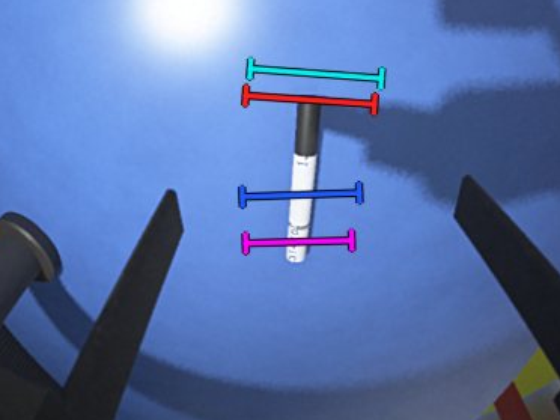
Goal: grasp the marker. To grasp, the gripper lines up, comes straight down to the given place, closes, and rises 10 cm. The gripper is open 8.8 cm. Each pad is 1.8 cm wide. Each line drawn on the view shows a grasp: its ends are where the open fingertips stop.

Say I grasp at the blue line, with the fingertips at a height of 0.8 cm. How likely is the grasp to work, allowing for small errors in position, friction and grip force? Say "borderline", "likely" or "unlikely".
likely
